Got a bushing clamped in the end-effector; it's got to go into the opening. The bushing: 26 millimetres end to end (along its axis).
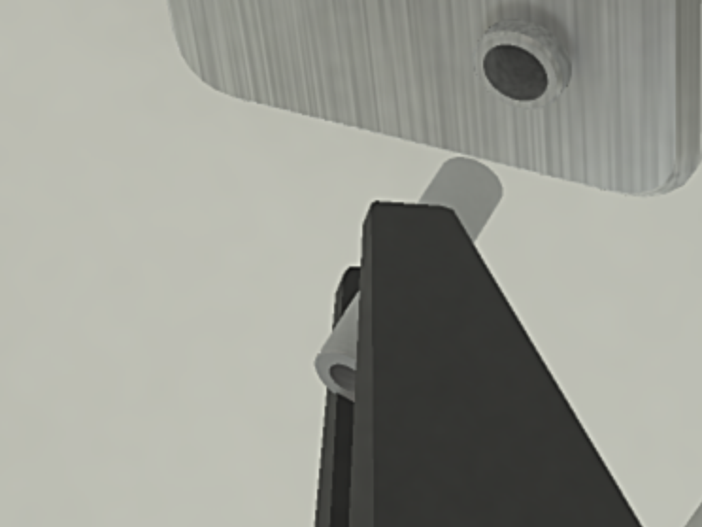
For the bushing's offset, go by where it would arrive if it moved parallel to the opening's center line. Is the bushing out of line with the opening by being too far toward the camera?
Yes
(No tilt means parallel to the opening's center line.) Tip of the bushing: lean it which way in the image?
Right
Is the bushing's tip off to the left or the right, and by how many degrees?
The left, 4°
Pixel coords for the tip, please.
(470, 182)
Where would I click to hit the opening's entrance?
(515, 72)
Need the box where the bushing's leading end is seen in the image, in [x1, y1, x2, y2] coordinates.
[439, 157, 502, 208]
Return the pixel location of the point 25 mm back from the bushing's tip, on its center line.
(351, 370)
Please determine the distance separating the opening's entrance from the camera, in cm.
18.8 cm
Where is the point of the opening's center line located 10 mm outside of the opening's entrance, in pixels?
(468, 131)
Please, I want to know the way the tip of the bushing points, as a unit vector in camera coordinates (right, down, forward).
[0.56, -0.61, 0.56]
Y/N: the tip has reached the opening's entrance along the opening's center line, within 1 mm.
No
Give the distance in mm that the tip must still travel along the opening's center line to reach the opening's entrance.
16 mm
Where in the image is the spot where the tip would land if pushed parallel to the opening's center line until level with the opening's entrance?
(546, 84)
